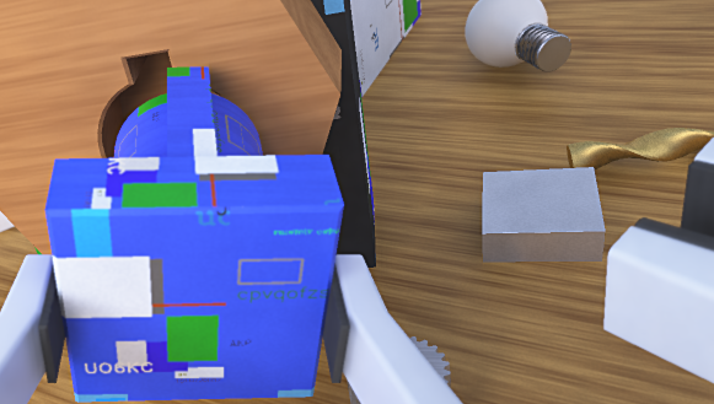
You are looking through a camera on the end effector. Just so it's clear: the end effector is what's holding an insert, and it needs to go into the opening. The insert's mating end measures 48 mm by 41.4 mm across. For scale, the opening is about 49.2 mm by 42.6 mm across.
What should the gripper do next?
Swing the insert's rear end 11° left, pivoting on its leading end. Twist it 14° counterclockwise, as seen from its rear end. Move the insert 5 mm left and 2 mm farther from the camera. Then push it straight in.
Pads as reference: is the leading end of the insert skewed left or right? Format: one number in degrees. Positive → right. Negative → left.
-2
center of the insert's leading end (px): [188, 156]
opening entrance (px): [172, 147]
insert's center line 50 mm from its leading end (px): [193, 274]
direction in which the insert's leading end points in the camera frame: [-0.03, -0.65, 0.76]
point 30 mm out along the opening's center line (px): [151, 205]
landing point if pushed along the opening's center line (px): [191, 146]
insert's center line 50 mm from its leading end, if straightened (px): [152, 268]
